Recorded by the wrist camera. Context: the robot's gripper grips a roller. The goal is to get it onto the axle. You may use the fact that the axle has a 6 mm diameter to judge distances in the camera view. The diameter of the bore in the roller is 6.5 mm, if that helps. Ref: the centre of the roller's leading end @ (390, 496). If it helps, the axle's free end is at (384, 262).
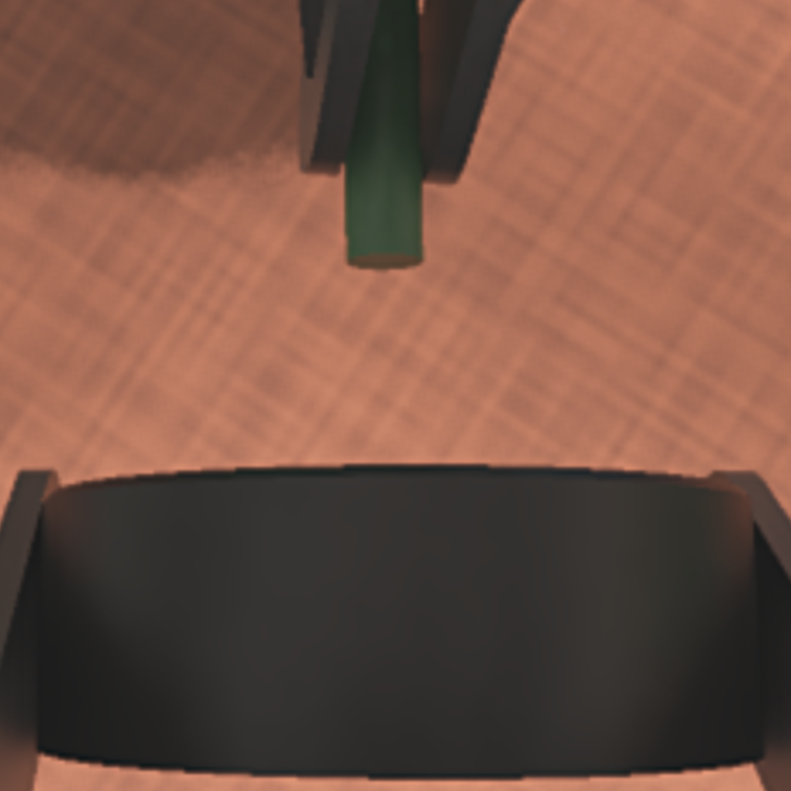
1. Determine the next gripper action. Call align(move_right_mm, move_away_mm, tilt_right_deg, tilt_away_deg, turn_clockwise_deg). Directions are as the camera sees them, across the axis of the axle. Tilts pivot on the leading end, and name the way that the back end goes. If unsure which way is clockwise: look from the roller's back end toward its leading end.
align(-0.2, 0.2, 0, 0, 0)
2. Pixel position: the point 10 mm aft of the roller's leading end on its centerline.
(392, 632)
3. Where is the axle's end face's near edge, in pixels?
(384, 253)
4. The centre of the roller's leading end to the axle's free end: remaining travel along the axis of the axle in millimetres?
17.9 mm
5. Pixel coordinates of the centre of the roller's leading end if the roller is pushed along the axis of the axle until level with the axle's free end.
(387, 261)
